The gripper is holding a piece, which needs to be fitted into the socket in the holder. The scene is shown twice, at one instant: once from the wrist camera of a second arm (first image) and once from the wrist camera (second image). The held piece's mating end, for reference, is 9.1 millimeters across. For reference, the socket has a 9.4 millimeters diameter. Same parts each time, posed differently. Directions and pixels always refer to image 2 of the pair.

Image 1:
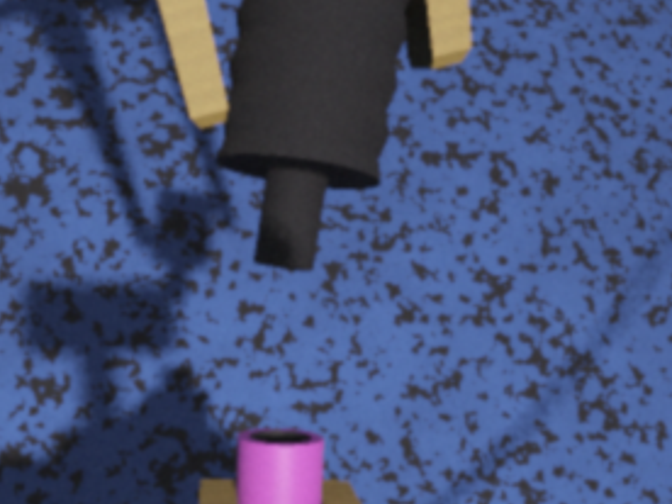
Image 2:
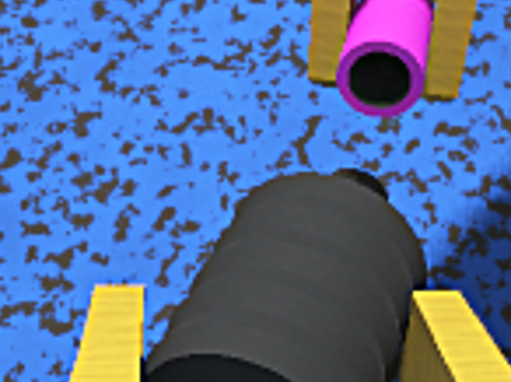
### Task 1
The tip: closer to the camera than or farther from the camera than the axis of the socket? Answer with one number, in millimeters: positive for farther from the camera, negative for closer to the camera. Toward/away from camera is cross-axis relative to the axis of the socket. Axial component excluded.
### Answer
+4
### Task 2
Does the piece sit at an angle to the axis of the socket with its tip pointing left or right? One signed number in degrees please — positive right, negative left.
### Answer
+7
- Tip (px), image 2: (355, 196)

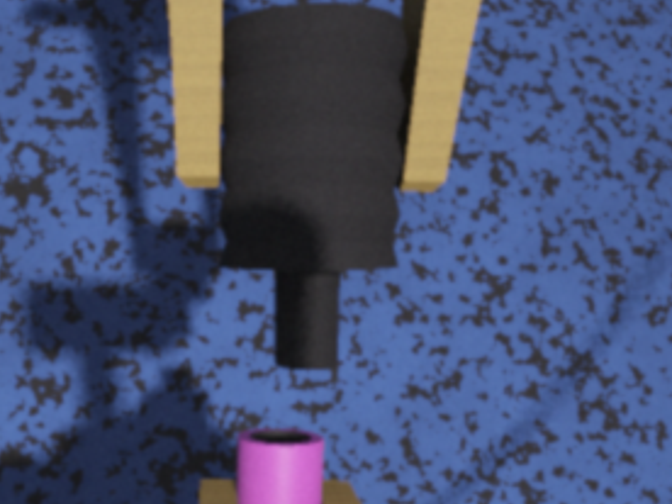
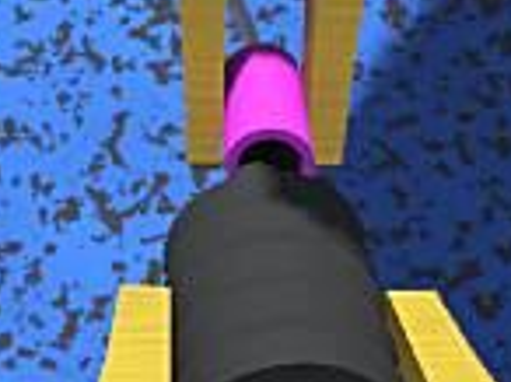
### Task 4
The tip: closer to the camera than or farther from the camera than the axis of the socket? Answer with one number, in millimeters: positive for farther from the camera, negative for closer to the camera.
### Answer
-5
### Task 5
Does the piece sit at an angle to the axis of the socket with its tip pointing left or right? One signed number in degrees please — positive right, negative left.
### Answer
-2
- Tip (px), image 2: (255, 190)

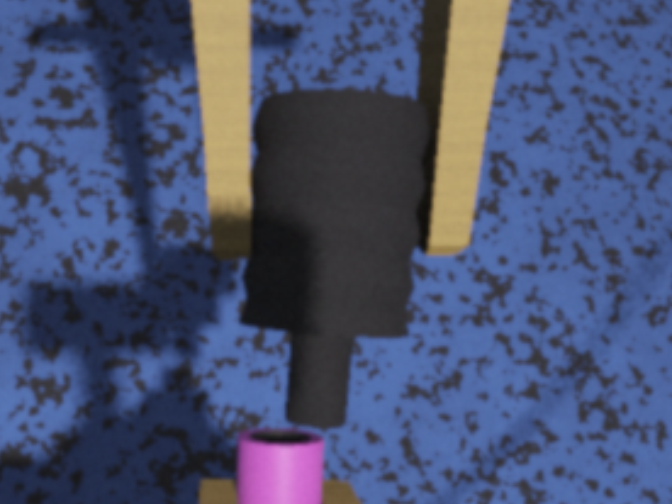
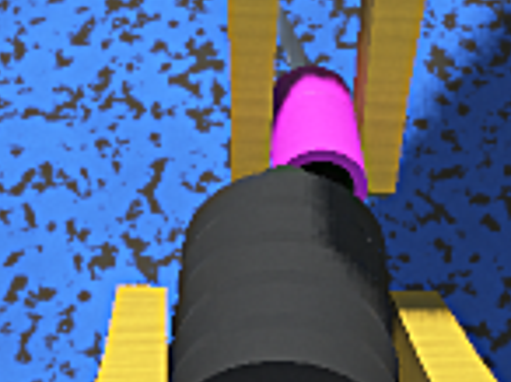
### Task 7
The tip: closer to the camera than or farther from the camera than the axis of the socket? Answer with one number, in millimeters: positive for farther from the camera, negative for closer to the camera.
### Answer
-2
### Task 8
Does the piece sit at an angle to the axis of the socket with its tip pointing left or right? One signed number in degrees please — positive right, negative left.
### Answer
+3
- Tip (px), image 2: (284, 192)

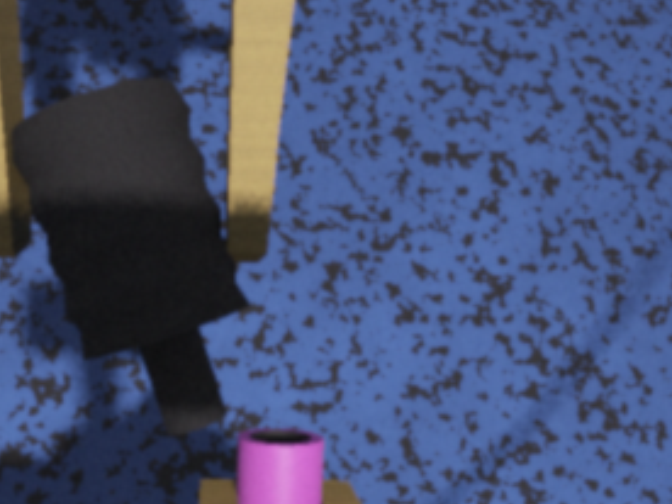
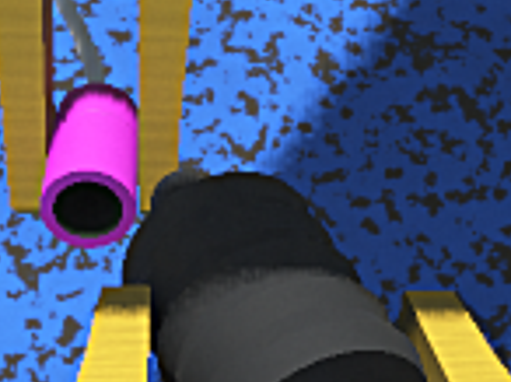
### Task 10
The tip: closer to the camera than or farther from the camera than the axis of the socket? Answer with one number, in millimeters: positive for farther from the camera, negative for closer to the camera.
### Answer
-5
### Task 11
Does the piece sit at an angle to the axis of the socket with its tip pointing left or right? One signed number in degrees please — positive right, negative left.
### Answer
-19
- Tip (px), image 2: (182, 196)

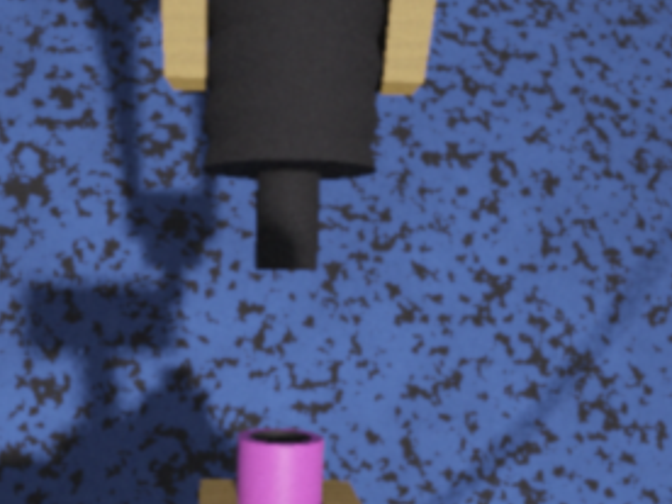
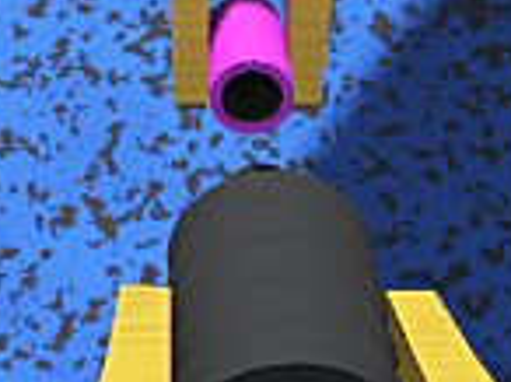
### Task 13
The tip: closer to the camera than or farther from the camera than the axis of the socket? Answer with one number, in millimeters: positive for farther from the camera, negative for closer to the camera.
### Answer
0
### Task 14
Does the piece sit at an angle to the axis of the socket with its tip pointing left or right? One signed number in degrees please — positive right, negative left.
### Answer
0
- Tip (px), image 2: (261, 190)

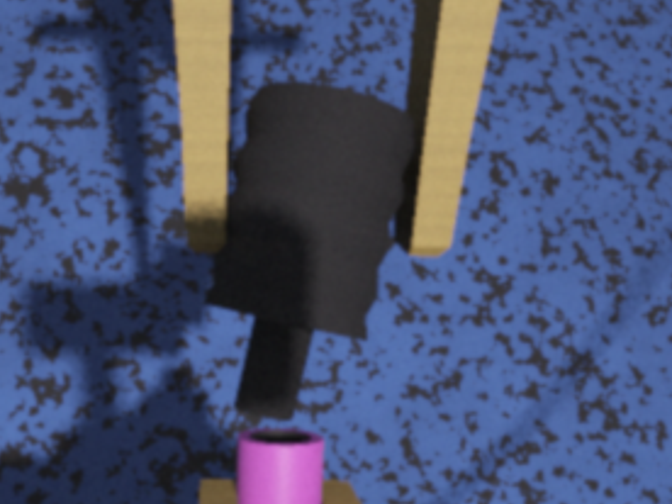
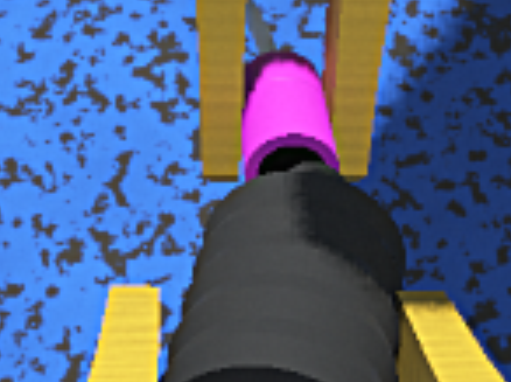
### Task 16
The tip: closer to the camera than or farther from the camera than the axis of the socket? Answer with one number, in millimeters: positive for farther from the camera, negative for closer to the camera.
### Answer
+1
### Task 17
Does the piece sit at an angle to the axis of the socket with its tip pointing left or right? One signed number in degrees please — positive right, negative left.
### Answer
+12
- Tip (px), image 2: (315, 189)
